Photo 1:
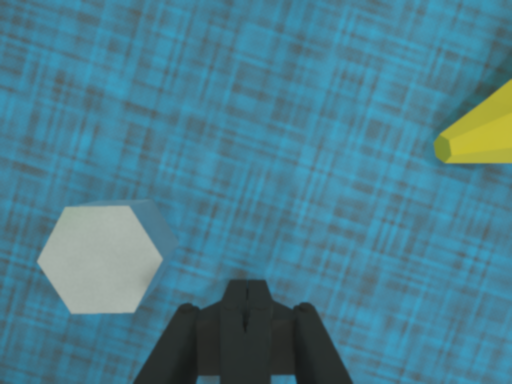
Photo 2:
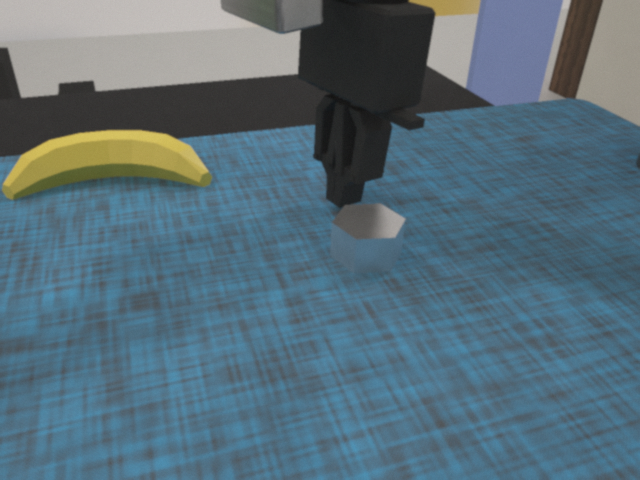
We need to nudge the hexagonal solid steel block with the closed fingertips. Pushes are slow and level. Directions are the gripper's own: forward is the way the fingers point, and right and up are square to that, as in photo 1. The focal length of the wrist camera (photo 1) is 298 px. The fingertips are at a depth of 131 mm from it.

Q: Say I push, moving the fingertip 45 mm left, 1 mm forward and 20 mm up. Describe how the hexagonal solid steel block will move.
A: It slides along with almost no turn.

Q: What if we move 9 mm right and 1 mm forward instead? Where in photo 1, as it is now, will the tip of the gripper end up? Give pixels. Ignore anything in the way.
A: [268, 299]

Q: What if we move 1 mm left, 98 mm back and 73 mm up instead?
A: [204, 52]
